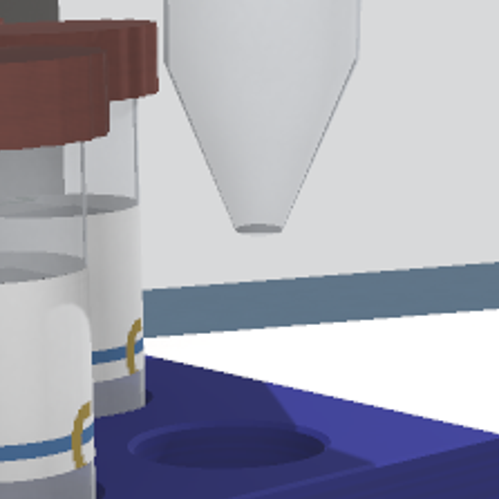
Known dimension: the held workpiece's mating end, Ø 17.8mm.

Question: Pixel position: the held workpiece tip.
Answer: (258, 229)
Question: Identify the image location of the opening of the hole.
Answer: (228, 443)
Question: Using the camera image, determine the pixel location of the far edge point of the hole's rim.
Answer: (229, 421)
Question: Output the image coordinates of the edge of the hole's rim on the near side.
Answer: (228, 467)
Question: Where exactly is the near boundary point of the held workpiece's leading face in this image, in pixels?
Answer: (259, 235)
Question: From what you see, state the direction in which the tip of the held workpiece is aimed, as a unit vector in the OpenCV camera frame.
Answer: [0.04, 0.92, 0.38]
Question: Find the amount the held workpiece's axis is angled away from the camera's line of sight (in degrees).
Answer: 76°
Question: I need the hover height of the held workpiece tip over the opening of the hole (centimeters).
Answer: 2.08 cm
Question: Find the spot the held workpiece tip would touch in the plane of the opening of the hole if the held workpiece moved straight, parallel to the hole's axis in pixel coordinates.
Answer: (261, 443)
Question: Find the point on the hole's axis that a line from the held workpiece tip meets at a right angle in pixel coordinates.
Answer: (225, 230)
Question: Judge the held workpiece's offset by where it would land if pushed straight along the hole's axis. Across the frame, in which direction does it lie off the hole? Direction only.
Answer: right
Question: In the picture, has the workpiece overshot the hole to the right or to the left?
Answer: It has overshot to the right.
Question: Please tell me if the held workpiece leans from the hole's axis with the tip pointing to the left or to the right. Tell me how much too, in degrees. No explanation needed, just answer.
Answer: left, 1°
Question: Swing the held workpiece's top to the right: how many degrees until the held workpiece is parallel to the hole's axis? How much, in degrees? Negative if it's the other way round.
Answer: -1
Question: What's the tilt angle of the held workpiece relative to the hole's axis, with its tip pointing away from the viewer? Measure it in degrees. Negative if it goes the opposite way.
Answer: 6
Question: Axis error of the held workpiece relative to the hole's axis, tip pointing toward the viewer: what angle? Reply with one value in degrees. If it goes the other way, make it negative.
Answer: -6
